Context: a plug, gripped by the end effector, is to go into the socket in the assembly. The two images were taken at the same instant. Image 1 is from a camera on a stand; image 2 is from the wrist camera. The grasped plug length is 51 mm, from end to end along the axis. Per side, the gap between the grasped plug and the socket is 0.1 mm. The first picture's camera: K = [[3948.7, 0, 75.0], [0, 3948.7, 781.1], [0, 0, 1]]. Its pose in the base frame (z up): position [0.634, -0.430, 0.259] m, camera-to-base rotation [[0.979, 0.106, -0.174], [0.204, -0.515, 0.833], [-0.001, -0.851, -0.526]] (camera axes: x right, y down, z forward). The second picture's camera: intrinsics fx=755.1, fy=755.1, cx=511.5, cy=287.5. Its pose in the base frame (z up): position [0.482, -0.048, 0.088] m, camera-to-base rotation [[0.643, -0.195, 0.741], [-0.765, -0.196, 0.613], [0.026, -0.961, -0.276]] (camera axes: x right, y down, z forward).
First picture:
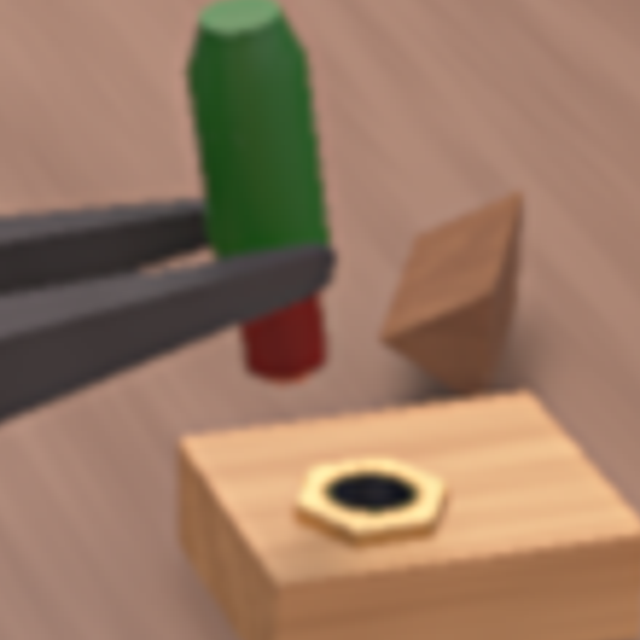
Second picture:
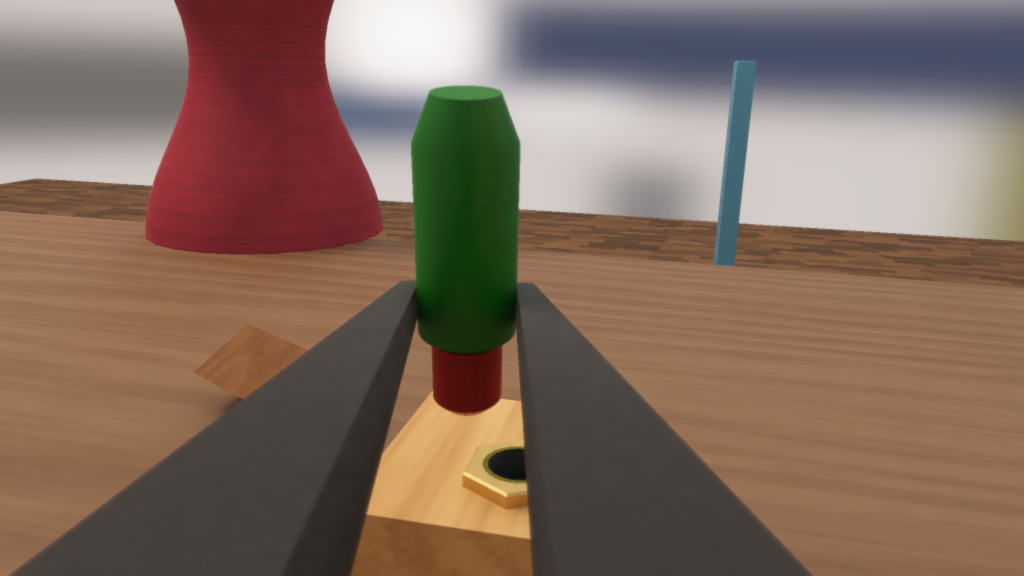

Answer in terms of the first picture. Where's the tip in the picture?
[288, 369]

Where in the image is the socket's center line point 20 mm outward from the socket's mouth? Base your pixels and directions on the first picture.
[377, 354]

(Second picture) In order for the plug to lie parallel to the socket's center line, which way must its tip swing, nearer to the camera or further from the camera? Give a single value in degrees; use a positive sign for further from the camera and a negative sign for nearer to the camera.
-9

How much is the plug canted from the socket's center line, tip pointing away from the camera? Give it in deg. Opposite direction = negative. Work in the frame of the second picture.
9

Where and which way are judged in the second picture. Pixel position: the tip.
[467, 402]

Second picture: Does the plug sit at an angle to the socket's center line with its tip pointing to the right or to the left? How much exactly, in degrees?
0 deg

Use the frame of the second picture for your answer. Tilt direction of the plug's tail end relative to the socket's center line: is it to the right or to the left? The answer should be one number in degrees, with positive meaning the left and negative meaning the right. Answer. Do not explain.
0

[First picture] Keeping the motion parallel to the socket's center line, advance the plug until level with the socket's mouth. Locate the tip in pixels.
[284, 477]

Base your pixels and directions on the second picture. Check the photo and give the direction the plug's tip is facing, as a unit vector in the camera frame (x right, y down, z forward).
[-0.02, 0.90, 0.43]

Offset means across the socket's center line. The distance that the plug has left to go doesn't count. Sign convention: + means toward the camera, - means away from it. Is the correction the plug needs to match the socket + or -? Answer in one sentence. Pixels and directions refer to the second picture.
The correction is -.

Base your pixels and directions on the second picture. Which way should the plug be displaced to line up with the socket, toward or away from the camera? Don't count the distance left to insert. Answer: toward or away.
away

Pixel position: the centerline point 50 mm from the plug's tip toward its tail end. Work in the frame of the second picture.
[465, 98]

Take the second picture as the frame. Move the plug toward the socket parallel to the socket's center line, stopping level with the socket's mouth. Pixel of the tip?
[466, 485]

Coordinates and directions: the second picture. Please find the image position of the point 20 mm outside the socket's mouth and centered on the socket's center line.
[522, 361]

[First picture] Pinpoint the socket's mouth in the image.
[371, 492]

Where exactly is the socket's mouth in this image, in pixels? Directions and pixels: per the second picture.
[519, 464]

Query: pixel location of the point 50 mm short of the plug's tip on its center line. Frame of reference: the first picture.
[240, 18]

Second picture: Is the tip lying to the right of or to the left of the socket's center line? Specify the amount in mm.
Left, 9.3 mm

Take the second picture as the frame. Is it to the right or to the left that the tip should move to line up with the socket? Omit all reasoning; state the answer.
Right

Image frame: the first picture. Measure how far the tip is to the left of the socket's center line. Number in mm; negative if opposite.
11.5
